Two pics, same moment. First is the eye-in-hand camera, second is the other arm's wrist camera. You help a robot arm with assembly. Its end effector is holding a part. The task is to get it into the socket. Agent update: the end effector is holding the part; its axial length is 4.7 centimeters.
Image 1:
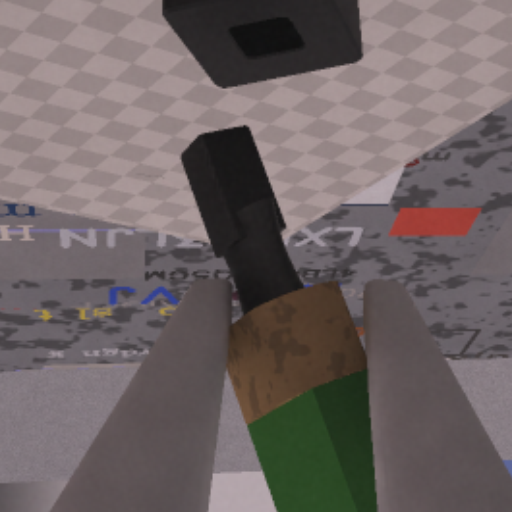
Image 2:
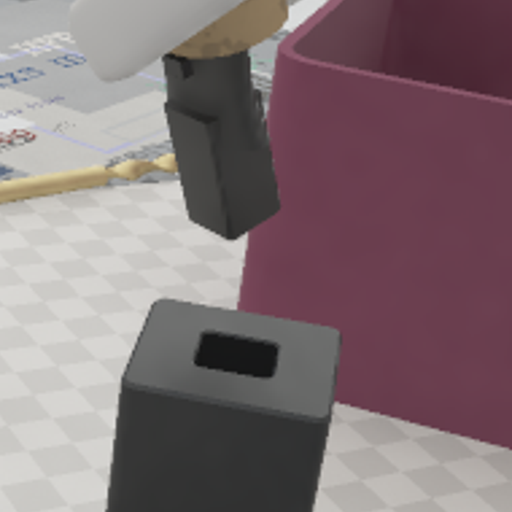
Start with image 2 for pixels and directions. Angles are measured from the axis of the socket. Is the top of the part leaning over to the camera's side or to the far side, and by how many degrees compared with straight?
To the camera's side, 13.1 degrees.

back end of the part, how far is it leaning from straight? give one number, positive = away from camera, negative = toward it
-13.1°

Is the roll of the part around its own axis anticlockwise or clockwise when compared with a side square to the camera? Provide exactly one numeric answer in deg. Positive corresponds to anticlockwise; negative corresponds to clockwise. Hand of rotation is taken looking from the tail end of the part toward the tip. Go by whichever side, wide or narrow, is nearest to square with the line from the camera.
35.5

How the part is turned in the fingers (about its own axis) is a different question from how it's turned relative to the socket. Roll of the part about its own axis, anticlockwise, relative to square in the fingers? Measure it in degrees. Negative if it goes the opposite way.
-26.2

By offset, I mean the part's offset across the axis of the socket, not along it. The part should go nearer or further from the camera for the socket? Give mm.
Nearer, 8.0 mm.

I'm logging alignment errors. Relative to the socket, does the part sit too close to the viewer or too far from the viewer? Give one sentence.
It sits too far from the viewer.

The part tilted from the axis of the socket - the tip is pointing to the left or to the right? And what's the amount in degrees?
16.3° right

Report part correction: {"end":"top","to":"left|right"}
{"end":"top","to":"right"}
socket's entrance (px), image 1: (266, 38)
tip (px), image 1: (213, 140)
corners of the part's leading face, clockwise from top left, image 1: (198, 133), (250, 123), (228, 146), (177, 156)
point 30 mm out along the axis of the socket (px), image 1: (276, 272)
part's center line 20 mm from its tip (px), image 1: (271, 297)
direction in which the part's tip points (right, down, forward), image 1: [-0.37, -0.89, 0.27]
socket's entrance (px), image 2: (237, 353)
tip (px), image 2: (235, 215)
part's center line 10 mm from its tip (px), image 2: (217, 127)
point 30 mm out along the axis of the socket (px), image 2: (284, 50)
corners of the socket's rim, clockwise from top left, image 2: (204, 329), (279, 343), (271, 378), (192, 364)
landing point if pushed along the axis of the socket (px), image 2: (220, 314)
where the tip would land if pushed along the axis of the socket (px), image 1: (212, 62)

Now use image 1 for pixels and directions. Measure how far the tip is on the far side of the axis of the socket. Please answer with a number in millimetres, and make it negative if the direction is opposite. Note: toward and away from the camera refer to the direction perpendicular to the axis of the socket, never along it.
5.1

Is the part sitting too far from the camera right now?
Yes
